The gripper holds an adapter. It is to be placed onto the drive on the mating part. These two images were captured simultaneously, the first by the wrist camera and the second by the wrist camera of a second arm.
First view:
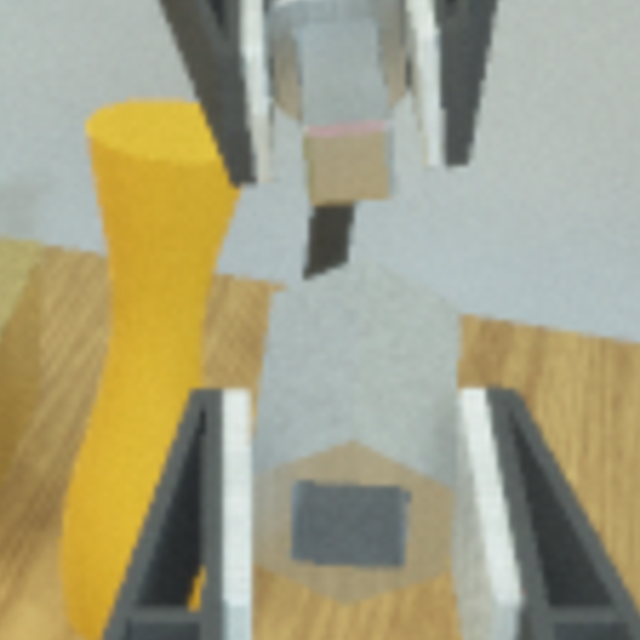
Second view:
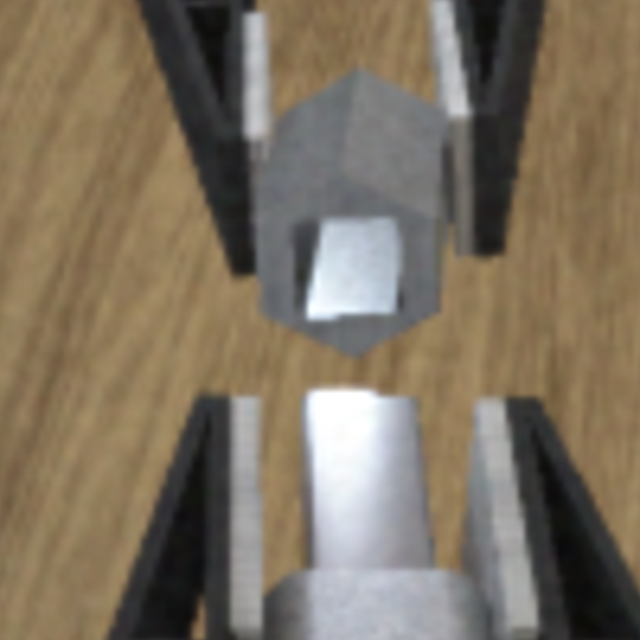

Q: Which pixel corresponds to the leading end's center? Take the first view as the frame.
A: [363, 338]
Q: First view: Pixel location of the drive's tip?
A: [350, 167]
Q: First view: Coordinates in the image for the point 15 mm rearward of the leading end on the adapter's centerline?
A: [355, 447]
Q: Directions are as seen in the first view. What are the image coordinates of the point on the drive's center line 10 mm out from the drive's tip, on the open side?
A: [355, 216]
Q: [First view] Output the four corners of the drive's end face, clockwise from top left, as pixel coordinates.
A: [309, 137], [385, 130], [390, 196], [315, 203]
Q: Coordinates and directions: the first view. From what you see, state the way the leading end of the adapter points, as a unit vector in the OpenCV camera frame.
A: [0.11, -0.66, 0.74]
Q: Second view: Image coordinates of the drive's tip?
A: [357, 435]
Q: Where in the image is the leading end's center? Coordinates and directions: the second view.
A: [347, 268]
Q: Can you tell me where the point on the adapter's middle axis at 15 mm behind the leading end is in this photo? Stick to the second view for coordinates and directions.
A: [358, 199]
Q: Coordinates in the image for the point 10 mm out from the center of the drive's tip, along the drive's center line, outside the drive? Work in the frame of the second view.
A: [352, 366]
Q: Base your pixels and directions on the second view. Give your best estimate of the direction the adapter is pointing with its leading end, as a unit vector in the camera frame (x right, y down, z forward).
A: [-0.11, 0.53, -0.84]
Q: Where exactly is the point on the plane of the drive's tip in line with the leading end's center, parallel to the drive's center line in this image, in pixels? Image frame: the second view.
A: [360, 454]
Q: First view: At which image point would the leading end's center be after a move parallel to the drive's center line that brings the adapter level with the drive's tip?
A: [348, 183]
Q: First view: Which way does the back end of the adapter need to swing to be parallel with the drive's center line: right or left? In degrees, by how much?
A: 6° right
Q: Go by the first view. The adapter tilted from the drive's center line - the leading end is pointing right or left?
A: right
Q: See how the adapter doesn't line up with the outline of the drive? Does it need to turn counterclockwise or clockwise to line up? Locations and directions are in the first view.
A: counterclockwise
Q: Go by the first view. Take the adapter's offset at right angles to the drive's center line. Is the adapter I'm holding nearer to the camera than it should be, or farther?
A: It's farther than it should be.
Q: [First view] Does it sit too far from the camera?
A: Yes.
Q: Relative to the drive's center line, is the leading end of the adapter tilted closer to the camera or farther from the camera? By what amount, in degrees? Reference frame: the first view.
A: 5° closer
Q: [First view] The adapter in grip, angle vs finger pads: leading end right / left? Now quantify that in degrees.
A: 6° right
